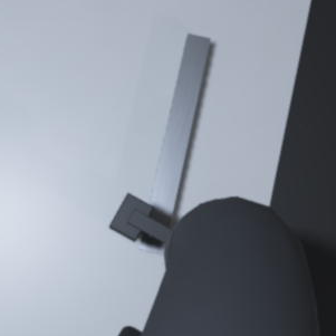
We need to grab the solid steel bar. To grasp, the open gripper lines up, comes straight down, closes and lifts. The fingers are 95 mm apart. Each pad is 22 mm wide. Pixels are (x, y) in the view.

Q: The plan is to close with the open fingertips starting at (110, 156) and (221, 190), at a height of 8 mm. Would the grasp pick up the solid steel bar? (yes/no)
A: yes
